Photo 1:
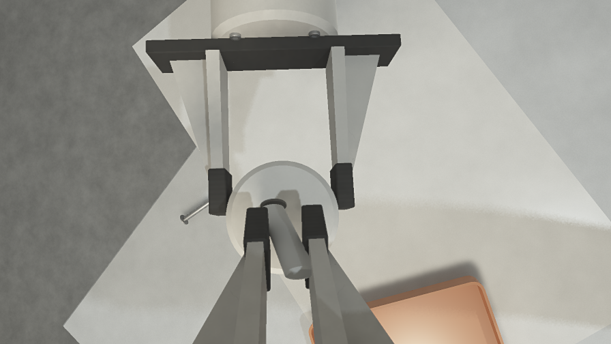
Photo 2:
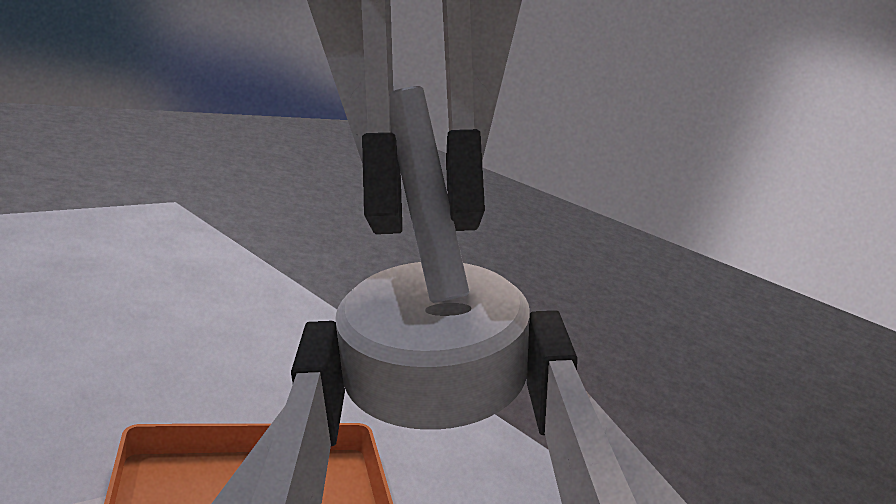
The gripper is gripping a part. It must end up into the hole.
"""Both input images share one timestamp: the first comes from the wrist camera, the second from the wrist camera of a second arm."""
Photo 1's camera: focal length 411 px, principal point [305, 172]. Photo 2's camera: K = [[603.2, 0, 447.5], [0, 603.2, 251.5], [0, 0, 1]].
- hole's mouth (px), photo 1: [273, 205]
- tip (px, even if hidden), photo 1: [272, 208]
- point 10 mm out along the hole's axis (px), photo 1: [272, 204]
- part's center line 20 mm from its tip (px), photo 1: [281, 229]
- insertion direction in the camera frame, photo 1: [-0.05, 0.13, 0.99]
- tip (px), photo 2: [450, 298]
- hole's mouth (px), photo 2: [448, 309]
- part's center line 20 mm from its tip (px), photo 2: [431, 215]
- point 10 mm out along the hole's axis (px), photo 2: [447, 271]
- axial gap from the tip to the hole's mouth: 2 mm
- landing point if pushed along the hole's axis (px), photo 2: [450, 306]
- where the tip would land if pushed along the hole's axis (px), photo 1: [272, 208]
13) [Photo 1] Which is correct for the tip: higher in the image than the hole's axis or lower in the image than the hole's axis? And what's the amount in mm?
lower, 1 mm
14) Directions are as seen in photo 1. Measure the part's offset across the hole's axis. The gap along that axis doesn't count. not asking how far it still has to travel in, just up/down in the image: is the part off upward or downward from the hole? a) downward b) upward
a
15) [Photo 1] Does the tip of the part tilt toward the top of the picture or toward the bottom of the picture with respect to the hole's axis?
up
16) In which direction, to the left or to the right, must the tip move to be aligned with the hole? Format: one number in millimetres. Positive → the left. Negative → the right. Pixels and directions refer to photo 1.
-1
